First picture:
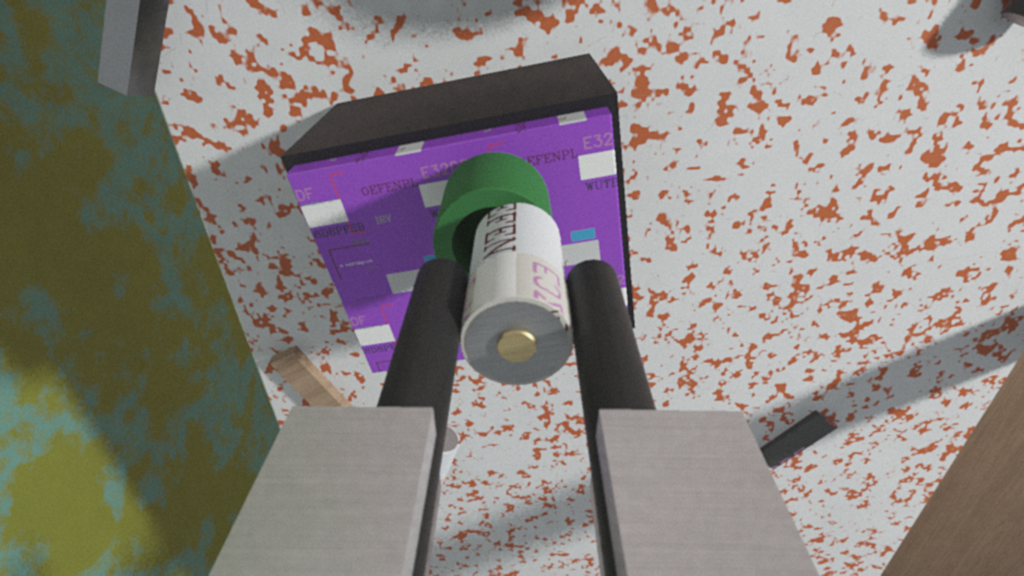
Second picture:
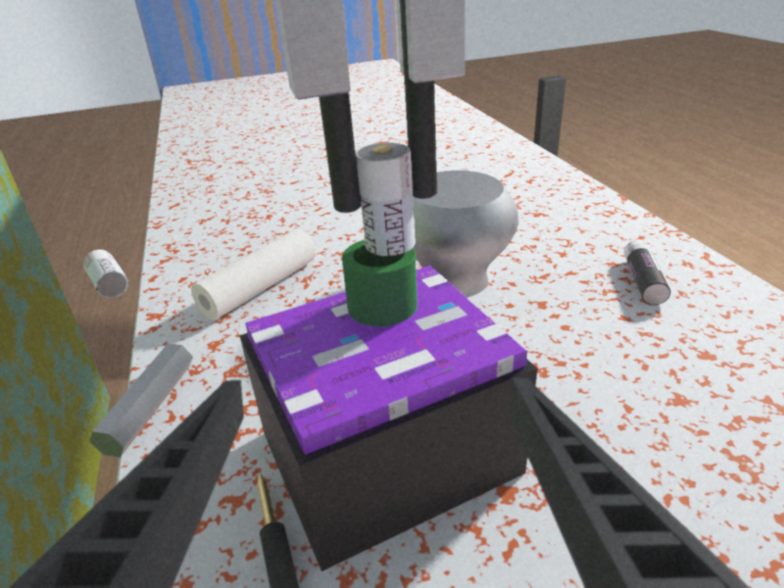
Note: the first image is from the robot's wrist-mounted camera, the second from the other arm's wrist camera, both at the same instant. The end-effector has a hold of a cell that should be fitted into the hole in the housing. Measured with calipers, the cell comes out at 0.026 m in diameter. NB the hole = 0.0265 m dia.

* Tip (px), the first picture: [517, 241]

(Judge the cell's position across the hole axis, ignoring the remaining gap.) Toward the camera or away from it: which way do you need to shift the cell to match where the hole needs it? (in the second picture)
Toward

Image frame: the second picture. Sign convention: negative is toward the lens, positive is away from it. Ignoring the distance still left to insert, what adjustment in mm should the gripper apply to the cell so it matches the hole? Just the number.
-5
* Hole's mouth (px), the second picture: [378, 254]
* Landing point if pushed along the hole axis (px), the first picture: [517, 237]
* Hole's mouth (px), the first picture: [494, 245]
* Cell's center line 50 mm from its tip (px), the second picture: [382, 150]
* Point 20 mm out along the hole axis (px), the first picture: [492, 279]
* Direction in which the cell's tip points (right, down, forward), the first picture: [0.01, -0.55, 0.84]
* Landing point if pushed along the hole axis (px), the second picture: [390, 248]
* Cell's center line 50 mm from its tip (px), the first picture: [516, 344]
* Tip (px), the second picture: [390, 244]
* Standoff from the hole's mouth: 3 mm
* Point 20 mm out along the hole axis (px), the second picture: [375, 218]

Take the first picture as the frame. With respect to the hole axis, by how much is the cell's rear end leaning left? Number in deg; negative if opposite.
1

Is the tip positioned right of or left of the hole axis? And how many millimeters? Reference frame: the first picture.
Right, 7 mm

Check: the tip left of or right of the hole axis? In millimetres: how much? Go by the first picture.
Right, 7 mm
